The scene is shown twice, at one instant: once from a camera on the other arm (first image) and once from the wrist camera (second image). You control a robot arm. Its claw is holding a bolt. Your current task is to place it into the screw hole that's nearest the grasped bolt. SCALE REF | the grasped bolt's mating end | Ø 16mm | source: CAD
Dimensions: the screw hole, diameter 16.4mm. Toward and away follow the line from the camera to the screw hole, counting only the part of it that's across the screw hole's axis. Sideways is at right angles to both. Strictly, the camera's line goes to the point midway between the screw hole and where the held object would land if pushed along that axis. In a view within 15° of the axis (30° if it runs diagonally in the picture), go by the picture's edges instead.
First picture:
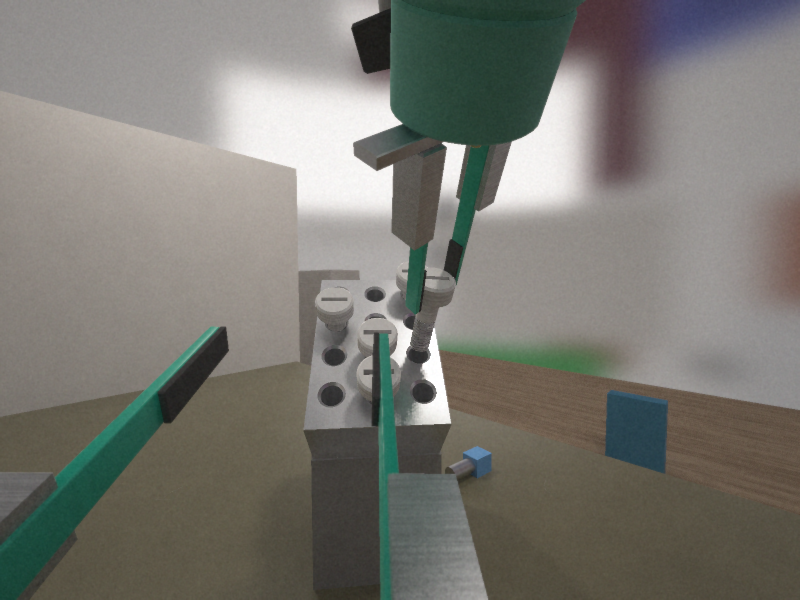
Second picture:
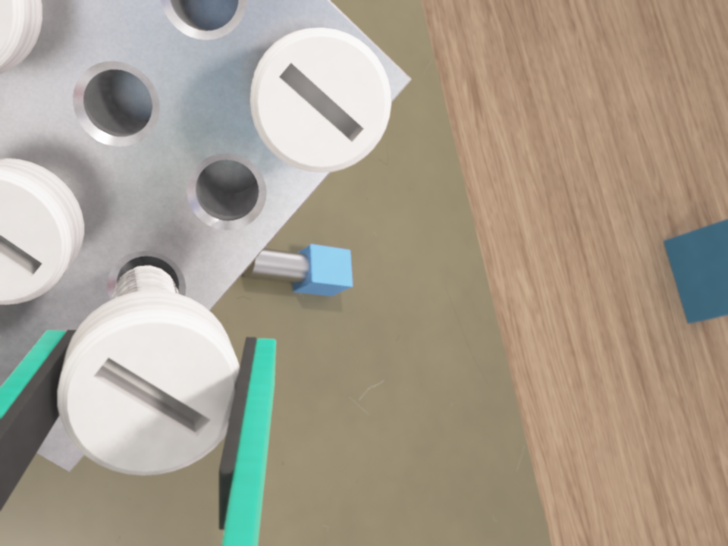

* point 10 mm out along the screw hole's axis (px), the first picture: (419, 346)
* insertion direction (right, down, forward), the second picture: [-0.14, -0.33, 0.93]

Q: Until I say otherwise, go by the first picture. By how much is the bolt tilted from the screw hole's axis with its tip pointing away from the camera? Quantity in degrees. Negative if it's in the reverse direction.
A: -10.5

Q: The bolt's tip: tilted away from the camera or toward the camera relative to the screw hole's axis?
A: toward
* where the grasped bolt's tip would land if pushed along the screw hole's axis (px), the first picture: (418, 351)
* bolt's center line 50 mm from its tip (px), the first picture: (430, 295)
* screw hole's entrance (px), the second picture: (146, 287)
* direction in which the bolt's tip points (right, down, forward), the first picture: [-0.13, 0.79, 0.59]
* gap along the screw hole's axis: 9 mm
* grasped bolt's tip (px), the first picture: (419, 345)

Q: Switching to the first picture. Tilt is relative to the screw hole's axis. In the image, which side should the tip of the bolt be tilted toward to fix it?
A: Right

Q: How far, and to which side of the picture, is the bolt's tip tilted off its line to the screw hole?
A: 1.6° to the left
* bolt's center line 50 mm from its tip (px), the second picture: (151, 366)
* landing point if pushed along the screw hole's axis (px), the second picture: (151, 282)

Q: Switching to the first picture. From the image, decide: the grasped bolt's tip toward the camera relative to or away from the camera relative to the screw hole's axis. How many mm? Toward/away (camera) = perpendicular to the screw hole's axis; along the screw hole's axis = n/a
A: away, 2 mm

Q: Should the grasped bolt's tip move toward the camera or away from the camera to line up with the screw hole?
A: toward
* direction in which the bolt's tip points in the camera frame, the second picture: [-0.31, -0.24, 0.92]
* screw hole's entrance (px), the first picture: (418, 353)
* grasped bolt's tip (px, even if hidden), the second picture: (145, 295)

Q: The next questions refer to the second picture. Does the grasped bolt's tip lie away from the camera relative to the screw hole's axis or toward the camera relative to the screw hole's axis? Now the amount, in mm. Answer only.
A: toward, 2 mm

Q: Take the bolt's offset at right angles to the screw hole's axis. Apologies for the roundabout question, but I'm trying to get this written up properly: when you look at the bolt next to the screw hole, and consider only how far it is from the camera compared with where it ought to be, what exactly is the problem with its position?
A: It's too close to the camera
